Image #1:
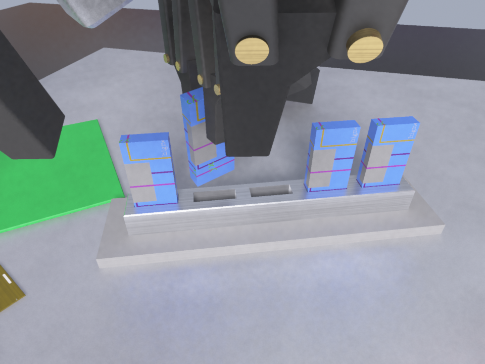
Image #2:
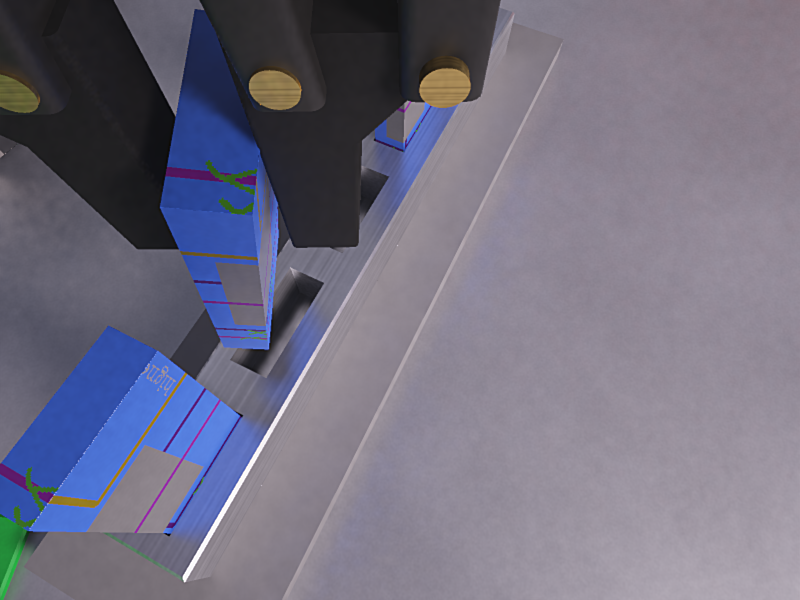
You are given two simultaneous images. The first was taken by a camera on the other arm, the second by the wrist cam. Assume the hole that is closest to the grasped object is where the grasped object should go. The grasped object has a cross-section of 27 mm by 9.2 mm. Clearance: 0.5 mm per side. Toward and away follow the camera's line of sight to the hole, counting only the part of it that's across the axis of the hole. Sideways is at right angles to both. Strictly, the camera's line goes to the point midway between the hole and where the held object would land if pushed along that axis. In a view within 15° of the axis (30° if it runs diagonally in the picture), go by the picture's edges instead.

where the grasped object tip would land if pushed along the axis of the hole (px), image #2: (267, 316)
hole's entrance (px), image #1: (214, 195)
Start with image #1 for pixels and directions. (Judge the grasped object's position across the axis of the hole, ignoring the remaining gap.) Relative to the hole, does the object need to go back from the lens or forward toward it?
Forward toward the lens, 3.0 mm.
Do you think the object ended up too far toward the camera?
No
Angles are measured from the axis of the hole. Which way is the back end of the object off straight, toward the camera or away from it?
Toward the camera, by 12.2°.
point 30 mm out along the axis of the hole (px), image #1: (212, 157)
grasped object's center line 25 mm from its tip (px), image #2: (244, 241)
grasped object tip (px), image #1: (212, 173)
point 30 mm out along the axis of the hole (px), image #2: (248, 262)
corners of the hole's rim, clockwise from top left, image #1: (193, 192), (234, 188), (236, 198), (193, 202)
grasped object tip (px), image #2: (252, 289)
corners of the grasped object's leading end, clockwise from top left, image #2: (237, 232), (278, 236), (268, 349), (224, 347)
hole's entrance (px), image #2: (278, 320)
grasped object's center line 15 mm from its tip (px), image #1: (211, 156)
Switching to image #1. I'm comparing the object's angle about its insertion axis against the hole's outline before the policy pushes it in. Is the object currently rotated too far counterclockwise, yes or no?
Yes.
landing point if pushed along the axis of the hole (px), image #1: (213, 192)
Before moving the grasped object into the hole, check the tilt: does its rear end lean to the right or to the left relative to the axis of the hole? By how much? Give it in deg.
0.4° right
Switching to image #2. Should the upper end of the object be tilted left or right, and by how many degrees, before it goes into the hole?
Left, 6.7 degrees
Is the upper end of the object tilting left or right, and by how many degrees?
Right, 6.7 degrees
